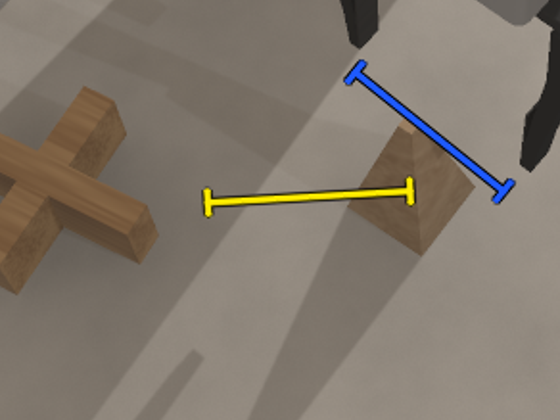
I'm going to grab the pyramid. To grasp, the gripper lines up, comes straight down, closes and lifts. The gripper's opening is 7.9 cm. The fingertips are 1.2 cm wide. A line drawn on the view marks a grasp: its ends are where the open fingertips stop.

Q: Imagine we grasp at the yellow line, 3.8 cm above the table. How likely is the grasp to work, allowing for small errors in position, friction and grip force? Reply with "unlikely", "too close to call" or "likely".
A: unlikely
